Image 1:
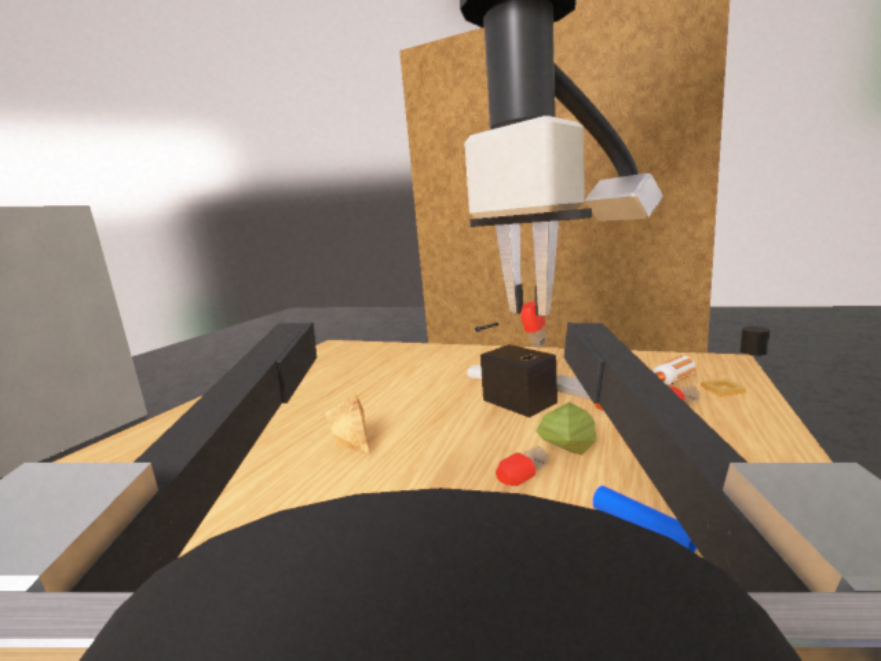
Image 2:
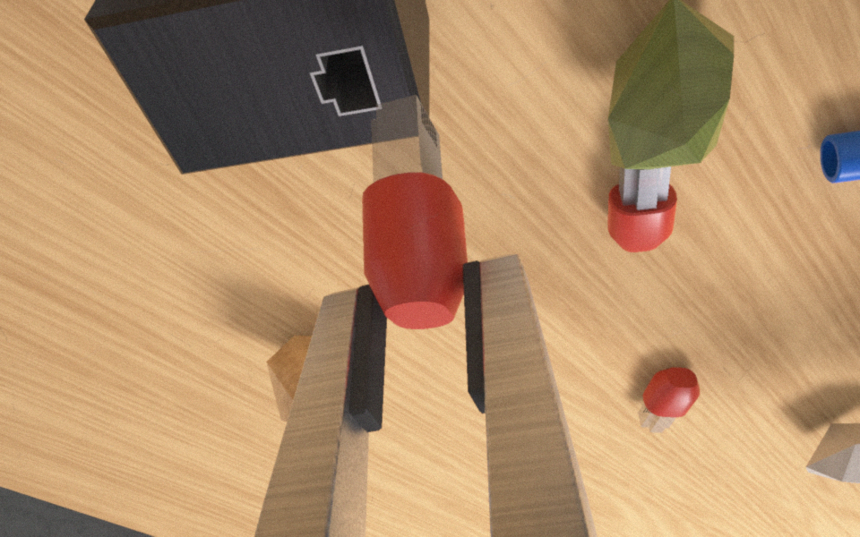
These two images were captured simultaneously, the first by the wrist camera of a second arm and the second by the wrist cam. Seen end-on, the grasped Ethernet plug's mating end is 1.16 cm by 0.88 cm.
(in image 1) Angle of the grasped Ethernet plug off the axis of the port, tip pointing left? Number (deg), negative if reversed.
-11
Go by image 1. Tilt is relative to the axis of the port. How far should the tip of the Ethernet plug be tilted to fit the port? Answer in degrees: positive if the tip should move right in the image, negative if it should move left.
-11°
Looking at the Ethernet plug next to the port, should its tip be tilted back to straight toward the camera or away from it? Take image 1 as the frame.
Its tip should be tilted back toward the camera.
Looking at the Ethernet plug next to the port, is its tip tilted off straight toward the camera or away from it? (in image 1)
Its tip is tilted off away from the camera.
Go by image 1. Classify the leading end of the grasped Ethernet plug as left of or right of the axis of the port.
Right
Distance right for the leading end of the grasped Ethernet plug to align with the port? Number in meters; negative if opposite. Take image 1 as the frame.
-0.0083
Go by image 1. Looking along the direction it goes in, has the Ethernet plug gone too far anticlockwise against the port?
Yes
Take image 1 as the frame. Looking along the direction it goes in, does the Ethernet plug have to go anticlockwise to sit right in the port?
No
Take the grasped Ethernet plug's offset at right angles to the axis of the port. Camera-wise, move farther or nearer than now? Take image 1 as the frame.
Farther
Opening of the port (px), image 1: [529, 357]
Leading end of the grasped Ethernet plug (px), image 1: [539, 344]
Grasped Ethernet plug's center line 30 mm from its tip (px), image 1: [530, 309]
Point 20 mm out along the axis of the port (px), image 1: [528, 333]
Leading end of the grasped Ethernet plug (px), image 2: [408, 119]
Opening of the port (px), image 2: [350, 82]
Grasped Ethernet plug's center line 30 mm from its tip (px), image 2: [418, 292]
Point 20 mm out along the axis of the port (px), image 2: [340, 158]
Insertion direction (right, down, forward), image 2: [0.00, -0.76, 0.65]
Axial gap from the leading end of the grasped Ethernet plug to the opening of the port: 0.0131 m
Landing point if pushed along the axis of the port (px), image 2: [410, 71]
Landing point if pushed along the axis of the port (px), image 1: [540, 360]
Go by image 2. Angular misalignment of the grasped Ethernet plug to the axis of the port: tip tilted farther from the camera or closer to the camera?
Closer
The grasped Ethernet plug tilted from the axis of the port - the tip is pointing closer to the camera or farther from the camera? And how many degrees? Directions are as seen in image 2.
Closer, 16 degrees
